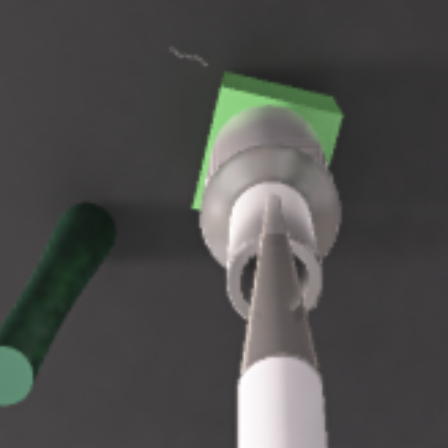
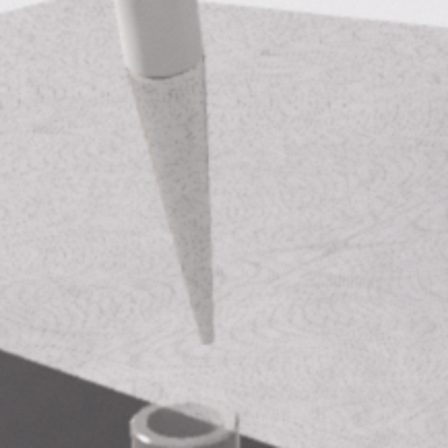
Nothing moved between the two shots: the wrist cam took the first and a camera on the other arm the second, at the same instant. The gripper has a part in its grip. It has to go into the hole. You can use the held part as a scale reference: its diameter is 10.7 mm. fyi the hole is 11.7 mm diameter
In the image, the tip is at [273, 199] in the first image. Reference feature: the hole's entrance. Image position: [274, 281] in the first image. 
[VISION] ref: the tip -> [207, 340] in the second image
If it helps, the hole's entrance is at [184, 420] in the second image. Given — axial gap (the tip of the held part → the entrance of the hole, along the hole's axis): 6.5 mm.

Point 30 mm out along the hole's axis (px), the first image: [277, 331]
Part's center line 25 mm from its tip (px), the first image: [276, 282]
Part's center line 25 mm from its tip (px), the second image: [188, 212]
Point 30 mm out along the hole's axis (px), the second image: [175, 231]
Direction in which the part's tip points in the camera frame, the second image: [0.16, 0.72, 0.68]
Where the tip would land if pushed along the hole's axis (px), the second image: [209, 377]
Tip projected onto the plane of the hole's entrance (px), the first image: [272, 192]
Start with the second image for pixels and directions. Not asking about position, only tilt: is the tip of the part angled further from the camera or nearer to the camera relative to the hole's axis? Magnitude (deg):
17.3° further
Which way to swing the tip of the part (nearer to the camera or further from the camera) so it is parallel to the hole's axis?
Nearer
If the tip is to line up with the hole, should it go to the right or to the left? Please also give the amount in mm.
4.1 mm left
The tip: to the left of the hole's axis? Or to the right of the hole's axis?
Right
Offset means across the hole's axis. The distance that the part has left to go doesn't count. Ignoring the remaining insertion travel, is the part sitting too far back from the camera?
Yes.
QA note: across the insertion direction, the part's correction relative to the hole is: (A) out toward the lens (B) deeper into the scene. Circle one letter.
A
